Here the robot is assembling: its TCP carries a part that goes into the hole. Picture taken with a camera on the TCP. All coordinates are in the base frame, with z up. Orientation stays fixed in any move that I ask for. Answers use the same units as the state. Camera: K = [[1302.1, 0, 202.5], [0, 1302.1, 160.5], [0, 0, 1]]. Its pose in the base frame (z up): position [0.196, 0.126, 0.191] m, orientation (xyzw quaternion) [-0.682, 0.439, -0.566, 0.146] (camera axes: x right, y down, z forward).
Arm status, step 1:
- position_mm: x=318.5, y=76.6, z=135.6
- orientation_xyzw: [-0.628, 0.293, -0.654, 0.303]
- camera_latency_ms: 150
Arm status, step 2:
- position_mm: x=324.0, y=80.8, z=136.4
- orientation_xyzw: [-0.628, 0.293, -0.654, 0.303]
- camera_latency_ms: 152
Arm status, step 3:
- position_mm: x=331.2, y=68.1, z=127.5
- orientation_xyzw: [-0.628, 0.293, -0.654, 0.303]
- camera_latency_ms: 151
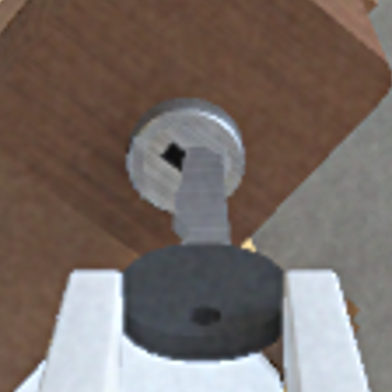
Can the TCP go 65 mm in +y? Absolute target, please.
x=331.2, y=133.1, z=127.5

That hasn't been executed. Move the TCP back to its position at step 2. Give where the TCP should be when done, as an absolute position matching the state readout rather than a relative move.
x=324.0, y=80.8, z=136.4
